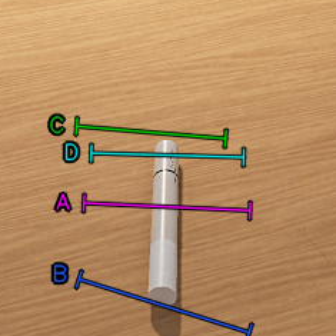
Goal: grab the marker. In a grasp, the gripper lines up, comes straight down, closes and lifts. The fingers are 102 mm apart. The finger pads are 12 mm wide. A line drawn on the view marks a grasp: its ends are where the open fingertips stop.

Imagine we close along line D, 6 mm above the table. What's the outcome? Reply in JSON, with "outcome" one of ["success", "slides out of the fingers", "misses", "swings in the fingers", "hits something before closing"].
{"outcome": "success"}
